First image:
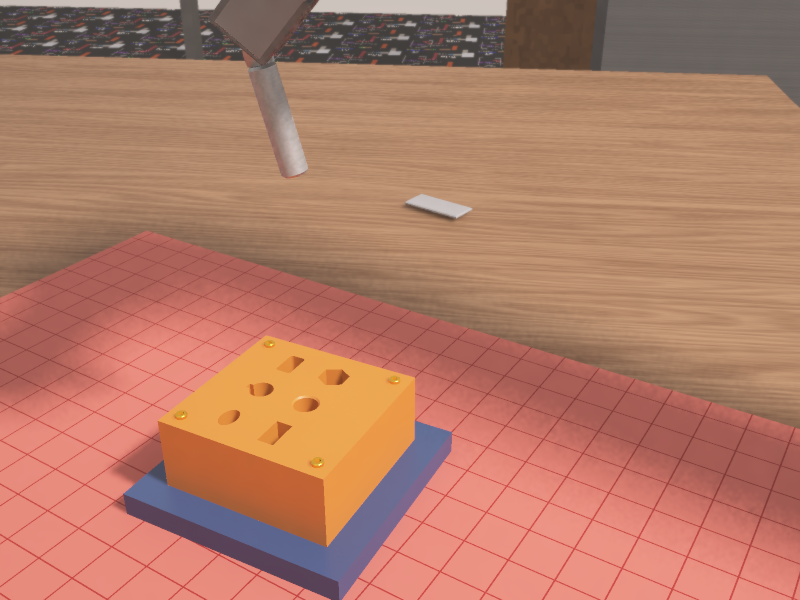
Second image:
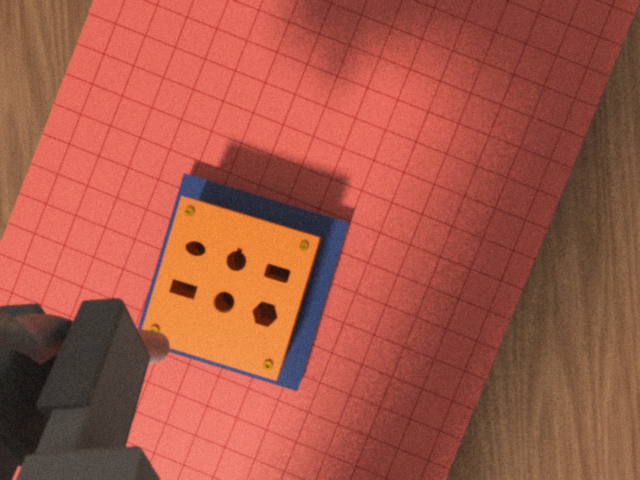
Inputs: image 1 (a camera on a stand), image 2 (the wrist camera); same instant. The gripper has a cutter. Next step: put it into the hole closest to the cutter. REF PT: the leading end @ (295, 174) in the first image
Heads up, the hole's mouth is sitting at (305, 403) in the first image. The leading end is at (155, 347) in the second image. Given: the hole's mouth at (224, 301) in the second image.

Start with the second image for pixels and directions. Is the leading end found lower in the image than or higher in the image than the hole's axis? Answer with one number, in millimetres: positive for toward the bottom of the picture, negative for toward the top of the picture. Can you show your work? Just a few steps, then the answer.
Leading end at (155, 347), hole at (224, 301)
Gap along the axis ≈ 83.3 mm
Pushed straight in, it lands at (222, 304)
Its miss has a component of 3.0 px toward the bottom of the picture
Scale that way ≈ 2.3 px/mm
Offset = 3.0 / 2.3 = 1.3 mm
Answer: 1.3
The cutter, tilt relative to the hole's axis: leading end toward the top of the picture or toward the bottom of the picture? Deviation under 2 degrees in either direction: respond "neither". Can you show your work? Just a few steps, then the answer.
Leading end at (155, 347)
50 mm back along its center line: (55, 339)
If it were straight, that would be at (53, 411)
The difference has a component of 69.8 px toward the top of the picture
At about 5.71 px/mm, that's 69.8 / 5.71 = 12.2 mm
Its rear end leans asin(12.2 / 50) = 14° that way, so its leading end points toward the bottom of the picture
Answer: down
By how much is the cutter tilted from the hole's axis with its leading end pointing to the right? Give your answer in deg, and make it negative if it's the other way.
0
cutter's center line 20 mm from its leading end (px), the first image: (275, 109)
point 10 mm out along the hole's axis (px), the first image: (304, 379)
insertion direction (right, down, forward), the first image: [0.00, 0.88, 0.47]
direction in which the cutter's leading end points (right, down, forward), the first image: [0.24, 0.87, 0.42]
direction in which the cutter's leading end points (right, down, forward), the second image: [0.03, 0.23, 0.97]
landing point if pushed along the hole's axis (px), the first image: (308, 404)
